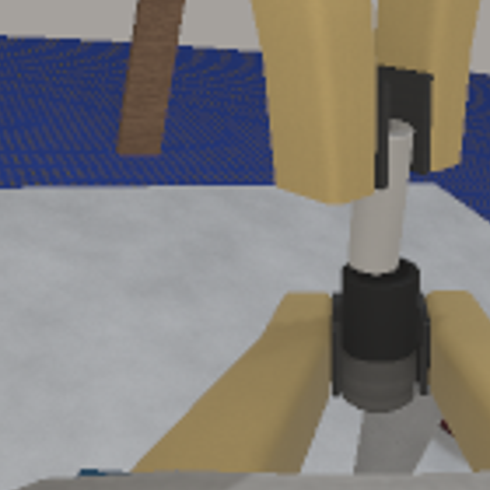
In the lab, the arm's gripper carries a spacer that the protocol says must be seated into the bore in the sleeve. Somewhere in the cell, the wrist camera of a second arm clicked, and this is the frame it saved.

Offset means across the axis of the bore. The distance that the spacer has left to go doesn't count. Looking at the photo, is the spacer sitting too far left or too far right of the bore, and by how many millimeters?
Too far left, 1 mm

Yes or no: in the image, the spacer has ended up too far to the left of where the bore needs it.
Yes

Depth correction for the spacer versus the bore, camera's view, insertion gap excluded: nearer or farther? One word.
farther

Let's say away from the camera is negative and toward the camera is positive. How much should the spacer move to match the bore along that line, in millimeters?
-2 mm

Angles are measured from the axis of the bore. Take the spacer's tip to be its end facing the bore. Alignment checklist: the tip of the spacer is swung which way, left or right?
left

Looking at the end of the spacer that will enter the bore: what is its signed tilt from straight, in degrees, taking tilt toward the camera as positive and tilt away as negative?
-7°
